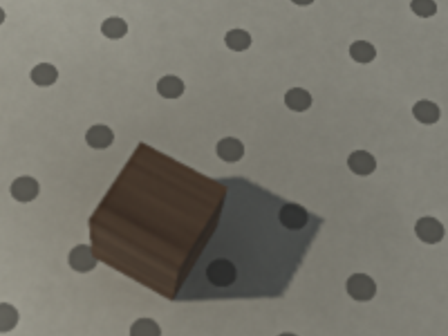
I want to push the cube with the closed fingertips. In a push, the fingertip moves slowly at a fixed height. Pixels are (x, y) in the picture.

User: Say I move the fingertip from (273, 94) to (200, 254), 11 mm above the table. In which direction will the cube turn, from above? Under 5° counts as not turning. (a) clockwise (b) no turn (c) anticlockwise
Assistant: a
